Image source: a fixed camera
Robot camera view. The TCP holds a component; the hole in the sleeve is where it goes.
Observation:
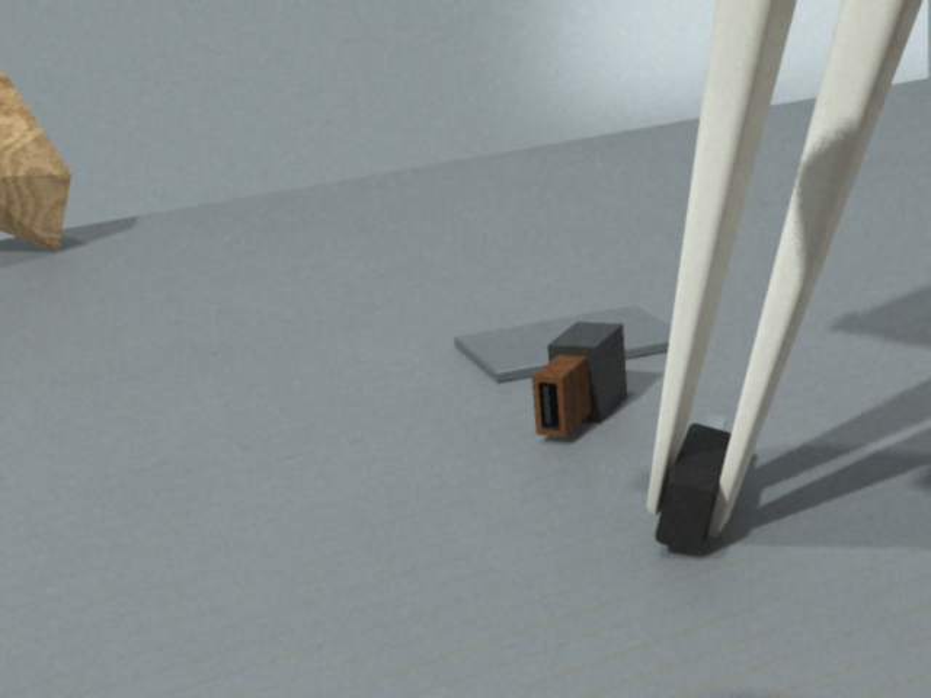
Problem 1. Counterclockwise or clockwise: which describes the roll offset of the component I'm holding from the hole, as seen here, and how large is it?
Clockwise, 16°.

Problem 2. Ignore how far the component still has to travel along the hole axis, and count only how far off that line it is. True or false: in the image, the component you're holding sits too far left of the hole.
False

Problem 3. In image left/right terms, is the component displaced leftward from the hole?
No

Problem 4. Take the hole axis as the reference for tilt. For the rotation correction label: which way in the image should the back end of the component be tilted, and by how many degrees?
Left, 9°

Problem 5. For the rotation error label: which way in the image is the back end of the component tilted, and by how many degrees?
Right, 9°

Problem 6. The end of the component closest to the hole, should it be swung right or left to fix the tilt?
It should be swung right.
